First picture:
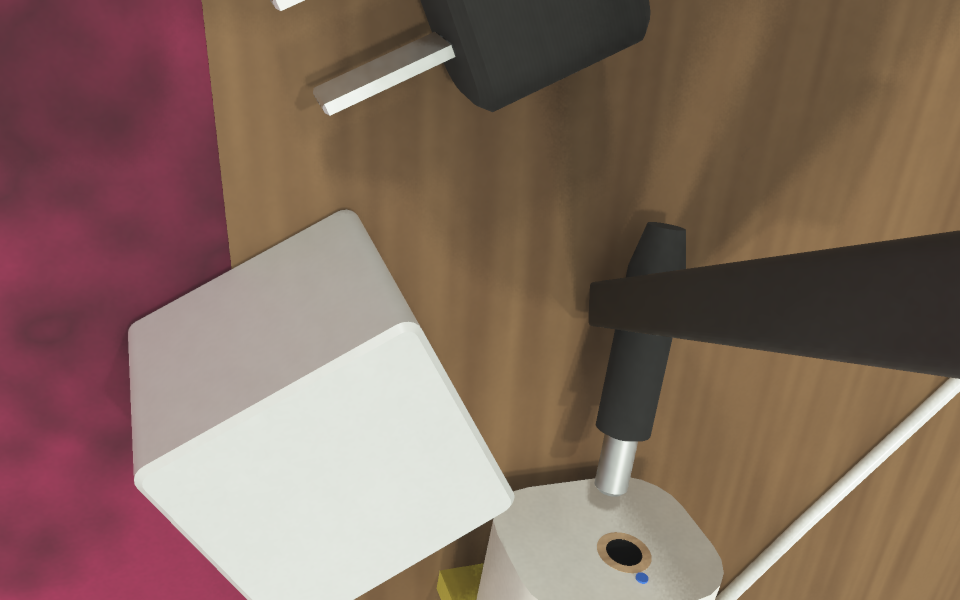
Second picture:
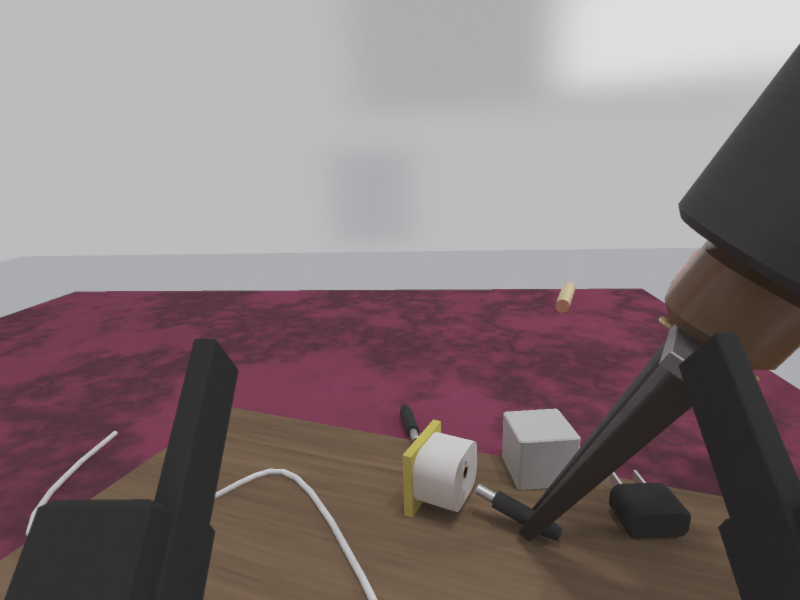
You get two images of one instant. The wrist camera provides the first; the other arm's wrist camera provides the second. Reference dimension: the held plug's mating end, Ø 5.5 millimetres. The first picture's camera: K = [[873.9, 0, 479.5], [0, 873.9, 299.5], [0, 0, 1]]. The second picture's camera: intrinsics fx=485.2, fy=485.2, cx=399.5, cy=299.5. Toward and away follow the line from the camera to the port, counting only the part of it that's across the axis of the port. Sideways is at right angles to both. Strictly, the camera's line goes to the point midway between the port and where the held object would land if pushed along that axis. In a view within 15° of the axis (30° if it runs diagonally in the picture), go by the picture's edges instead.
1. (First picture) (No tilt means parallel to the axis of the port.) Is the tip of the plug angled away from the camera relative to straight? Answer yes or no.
no
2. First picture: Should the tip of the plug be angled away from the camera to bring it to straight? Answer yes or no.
yes
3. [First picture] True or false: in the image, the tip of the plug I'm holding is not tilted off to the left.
True
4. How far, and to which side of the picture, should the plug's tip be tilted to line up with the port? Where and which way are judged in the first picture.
4° to the left
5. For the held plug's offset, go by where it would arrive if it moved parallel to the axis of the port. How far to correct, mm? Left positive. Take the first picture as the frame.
-5 mm
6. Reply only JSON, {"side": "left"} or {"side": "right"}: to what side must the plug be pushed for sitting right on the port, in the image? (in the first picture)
{"side": "right"}
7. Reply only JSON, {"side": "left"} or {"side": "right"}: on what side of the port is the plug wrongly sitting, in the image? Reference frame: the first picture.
{"side": "left"}
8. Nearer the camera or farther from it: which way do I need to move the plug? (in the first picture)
Nearer the camera.
